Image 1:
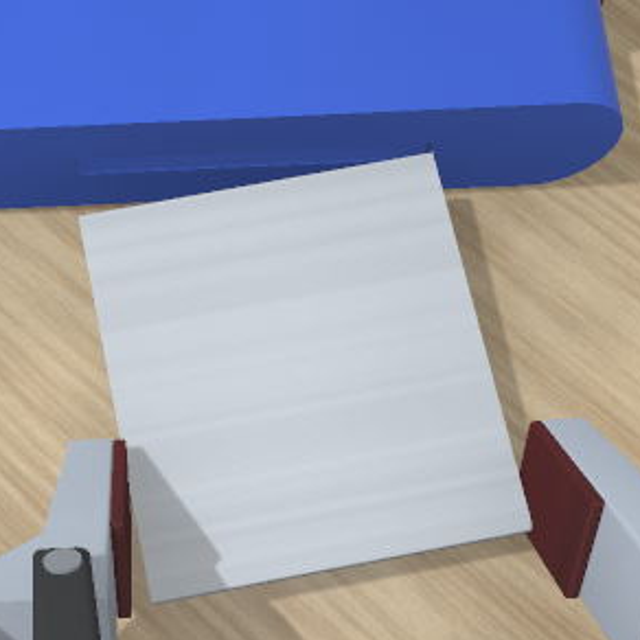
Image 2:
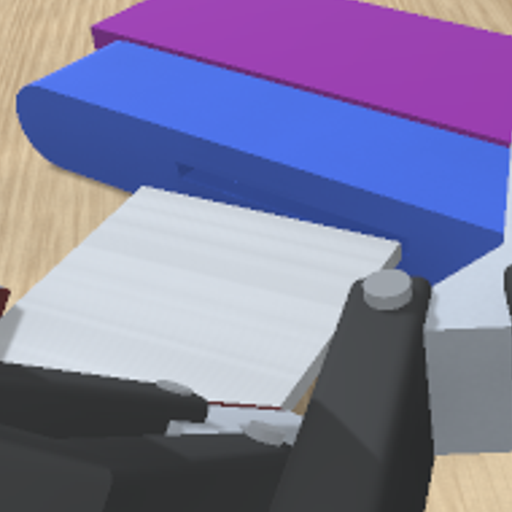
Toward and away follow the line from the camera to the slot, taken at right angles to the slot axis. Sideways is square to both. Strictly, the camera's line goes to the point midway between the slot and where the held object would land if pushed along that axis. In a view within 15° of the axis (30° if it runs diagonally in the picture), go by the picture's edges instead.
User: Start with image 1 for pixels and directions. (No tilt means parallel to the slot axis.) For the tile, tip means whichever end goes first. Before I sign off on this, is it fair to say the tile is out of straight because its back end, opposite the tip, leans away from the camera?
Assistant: Yes

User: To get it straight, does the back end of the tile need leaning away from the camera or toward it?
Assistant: Toward the camera

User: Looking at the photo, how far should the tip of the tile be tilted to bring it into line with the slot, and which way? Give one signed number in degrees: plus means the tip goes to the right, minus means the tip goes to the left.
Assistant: 8°
